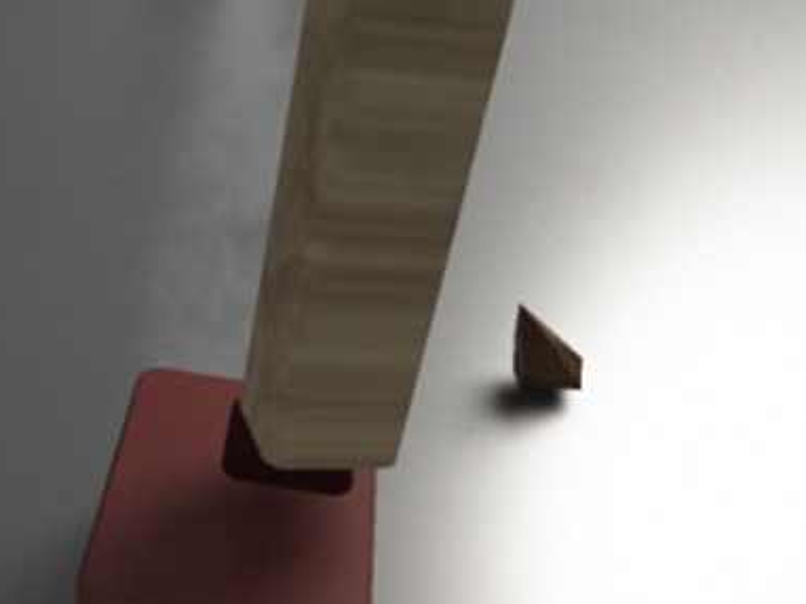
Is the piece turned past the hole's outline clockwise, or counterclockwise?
counterclockwise
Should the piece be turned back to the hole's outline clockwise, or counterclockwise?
clockwise
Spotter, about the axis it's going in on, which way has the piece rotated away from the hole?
Counterclockwise
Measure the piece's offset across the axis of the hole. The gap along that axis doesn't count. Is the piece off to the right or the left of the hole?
It's off to the right.
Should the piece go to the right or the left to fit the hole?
It should go to the left.
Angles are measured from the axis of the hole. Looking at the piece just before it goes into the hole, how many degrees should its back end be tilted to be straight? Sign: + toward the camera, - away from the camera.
+10.1°
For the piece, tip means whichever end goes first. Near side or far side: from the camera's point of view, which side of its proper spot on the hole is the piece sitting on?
Near side
